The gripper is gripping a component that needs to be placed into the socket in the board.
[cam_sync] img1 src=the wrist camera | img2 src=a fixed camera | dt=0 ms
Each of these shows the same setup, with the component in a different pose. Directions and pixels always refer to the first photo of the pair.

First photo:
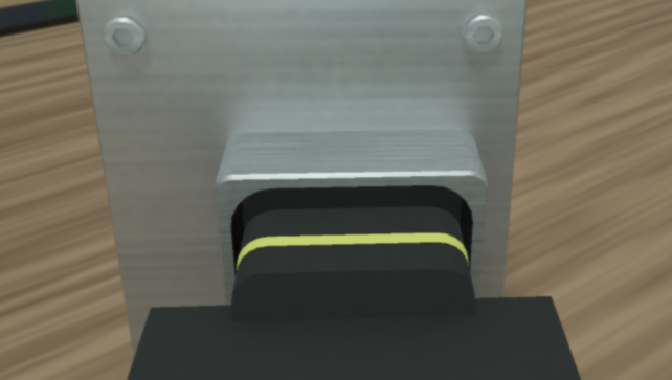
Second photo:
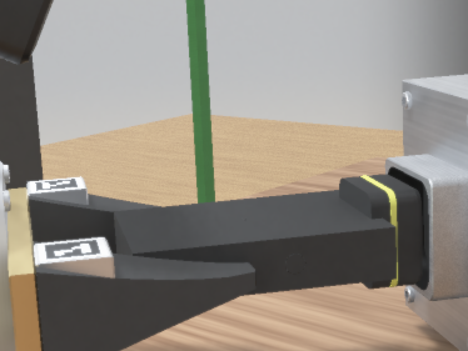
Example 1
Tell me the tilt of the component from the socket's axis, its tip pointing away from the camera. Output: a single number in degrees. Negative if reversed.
0
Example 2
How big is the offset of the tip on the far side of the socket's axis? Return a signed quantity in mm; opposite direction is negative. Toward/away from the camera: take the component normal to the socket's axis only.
0
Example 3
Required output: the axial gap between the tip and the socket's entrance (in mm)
1 mm

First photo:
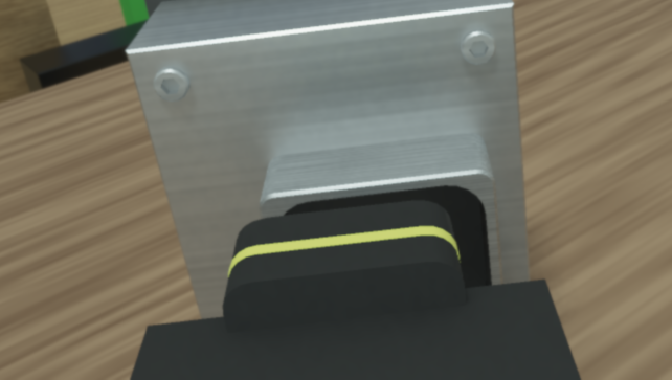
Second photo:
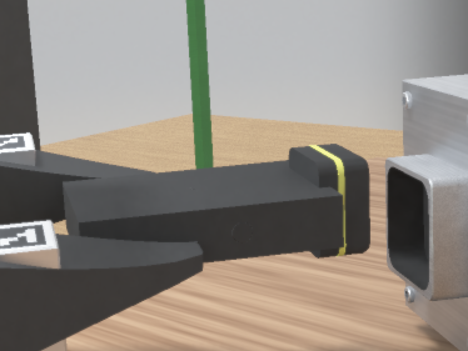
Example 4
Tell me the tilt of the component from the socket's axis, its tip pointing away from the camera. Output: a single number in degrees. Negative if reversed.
0
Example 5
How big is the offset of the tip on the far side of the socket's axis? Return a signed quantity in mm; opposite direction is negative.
-8
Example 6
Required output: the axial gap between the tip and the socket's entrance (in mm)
14 mm
